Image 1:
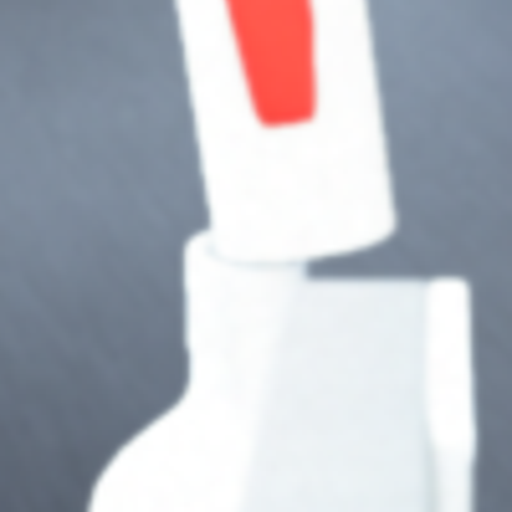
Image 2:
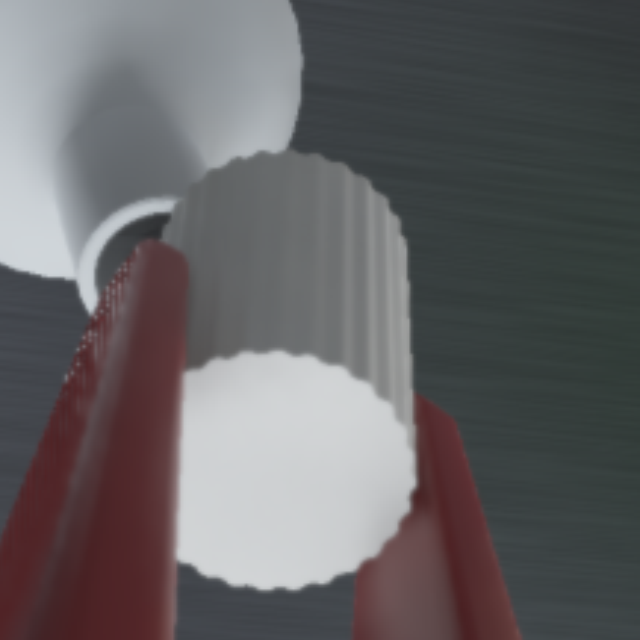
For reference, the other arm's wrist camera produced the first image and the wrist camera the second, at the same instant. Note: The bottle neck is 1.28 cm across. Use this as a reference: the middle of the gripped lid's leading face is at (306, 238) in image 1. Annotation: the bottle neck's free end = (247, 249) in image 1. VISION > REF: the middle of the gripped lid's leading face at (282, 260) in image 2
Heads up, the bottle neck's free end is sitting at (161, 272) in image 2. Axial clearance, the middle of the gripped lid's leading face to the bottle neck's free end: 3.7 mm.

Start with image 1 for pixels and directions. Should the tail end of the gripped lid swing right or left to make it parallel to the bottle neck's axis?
Right
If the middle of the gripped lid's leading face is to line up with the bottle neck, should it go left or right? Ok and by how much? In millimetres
Left, 6.5 mm
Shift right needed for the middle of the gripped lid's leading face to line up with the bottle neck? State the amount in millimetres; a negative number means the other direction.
-6.5
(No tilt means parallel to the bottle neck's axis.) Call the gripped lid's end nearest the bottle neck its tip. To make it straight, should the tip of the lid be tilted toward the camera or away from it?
The tip should be tilted 12.5° away from the camera.
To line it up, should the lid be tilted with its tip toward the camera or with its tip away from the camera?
Tilt it 12.5° with its tip away from the camera.
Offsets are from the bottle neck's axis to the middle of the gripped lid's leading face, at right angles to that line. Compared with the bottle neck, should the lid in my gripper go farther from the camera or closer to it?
It should go farther from the camera.
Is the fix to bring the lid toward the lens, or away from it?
Away from the lens, 6.1 mm.
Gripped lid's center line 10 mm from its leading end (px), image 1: (293, 145)
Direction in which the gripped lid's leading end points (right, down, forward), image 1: [0.13, 0.95, 0.28]
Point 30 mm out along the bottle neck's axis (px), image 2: (242, 497)
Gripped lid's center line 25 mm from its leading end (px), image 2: (272, 444)
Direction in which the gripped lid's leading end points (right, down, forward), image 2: [0.06, -0.48, 0.87]
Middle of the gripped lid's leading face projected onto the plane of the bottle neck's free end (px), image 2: (272, 236)
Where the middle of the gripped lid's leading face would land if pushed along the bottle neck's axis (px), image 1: (307, 270)
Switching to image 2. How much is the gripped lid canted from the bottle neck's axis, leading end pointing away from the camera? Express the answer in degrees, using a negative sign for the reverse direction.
5.5
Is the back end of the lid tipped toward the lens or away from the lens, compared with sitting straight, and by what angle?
Toward the lens, 5.5°
